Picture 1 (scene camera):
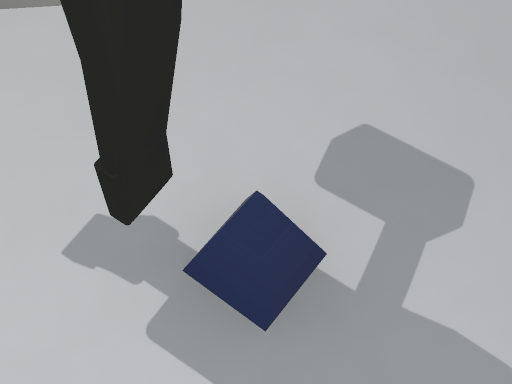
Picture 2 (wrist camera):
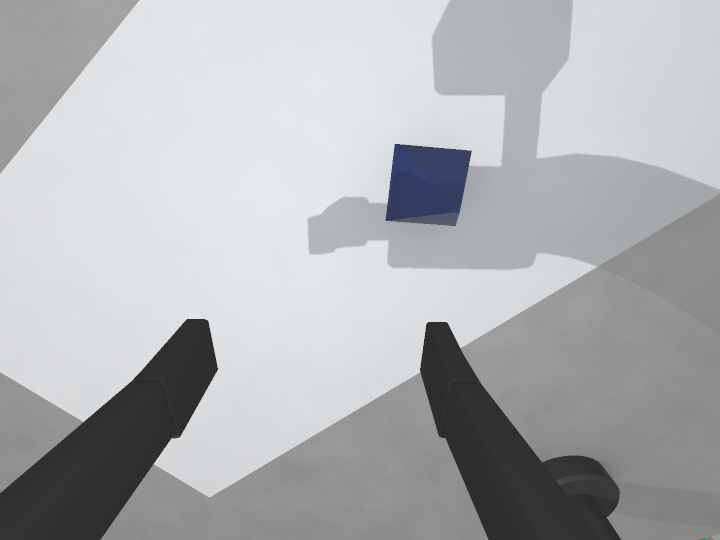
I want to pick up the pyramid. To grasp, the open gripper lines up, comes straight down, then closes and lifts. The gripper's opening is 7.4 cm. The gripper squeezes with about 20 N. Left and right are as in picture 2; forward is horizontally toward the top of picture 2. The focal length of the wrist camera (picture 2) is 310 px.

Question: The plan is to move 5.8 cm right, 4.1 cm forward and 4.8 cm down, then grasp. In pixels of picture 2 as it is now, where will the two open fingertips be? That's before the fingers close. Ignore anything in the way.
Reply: (372, 200) and (535, 204)

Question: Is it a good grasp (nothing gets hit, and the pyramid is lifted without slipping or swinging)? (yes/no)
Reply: yes

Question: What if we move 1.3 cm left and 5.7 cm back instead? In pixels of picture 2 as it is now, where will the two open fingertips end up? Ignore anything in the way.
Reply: (207, 454) and (381, 453)

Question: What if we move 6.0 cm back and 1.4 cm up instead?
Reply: (228, 494) and (417, 493)

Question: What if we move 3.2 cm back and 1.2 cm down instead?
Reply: (239, 388) and (410, 389)

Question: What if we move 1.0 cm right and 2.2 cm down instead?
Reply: (259, 312) and (435, 314)

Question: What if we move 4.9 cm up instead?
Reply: (118, 494) and (470, 491)

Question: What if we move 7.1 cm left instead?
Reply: (7, 348) and (224, 350)
